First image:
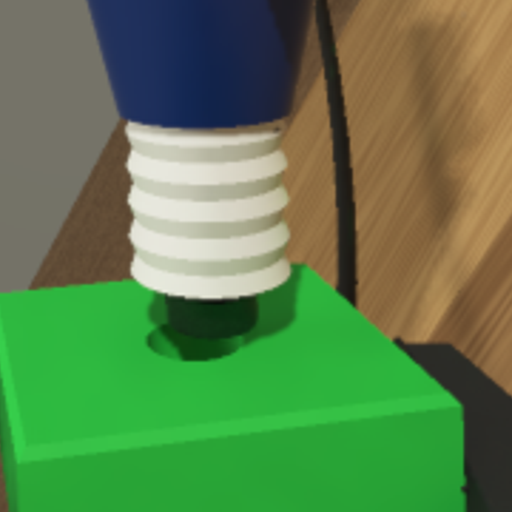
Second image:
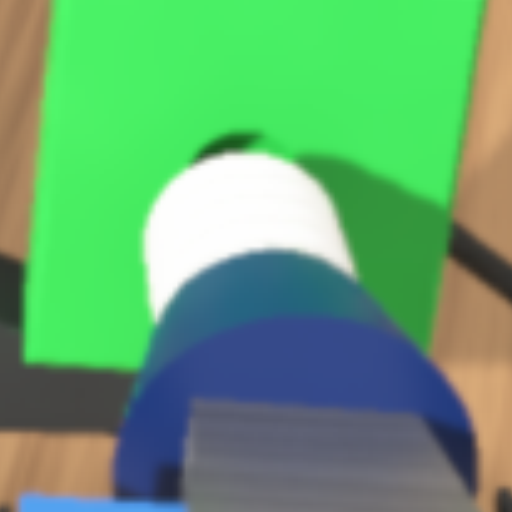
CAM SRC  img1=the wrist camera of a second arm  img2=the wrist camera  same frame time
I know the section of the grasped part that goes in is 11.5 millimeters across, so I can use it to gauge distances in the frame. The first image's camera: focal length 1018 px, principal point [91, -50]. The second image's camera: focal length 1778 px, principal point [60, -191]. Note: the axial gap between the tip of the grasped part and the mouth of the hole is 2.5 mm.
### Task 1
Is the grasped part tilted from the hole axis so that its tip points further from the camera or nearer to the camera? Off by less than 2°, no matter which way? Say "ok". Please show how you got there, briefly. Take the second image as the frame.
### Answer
If it were straight, the grasped part would be seen about 29° from end-on
It's seen about 29° from end-on
Its back end leans 29 - 29 = 0°
Final answer: ok
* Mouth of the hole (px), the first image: [194, 339]
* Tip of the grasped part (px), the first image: [212, 320]
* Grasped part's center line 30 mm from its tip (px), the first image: [203, 83]
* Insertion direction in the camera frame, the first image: [0.04, 1.00, 0.04]
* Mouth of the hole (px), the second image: [243, 182]
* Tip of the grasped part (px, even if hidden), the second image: [235, 211]
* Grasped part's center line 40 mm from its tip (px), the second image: [287, 441]
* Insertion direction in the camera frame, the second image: [-0.01, -0.27, 0.96]
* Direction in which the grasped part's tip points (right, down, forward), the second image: [-0.01, -0.27, 0.96]
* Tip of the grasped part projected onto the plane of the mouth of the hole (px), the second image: [232, 200]
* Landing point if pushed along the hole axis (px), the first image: [213, 340]
